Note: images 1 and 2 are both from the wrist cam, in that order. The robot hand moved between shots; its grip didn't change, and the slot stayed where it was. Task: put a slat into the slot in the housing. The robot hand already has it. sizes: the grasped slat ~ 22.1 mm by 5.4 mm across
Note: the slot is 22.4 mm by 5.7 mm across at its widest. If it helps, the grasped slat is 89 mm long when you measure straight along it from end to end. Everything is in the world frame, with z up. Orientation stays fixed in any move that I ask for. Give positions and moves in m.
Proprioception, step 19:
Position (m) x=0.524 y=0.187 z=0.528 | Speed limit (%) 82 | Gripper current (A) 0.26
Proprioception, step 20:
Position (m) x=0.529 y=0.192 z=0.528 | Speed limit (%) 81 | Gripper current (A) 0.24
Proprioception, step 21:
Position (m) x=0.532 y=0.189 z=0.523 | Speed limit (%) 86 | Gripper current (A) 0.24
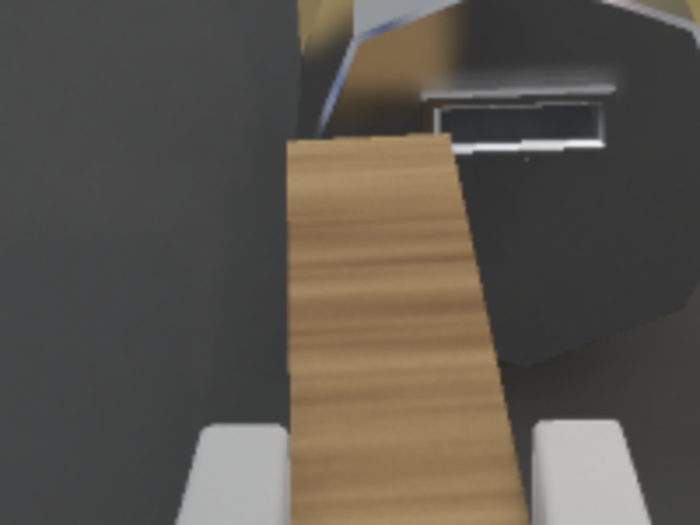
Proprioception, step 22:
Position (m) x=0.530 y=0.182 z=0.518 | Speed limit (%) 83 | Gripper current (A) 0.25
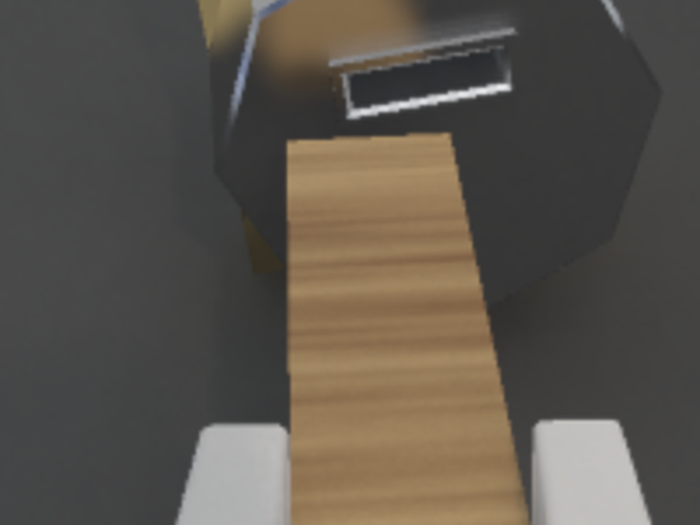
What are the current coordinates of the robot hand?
x=0.530 y=0.182 z=0.518
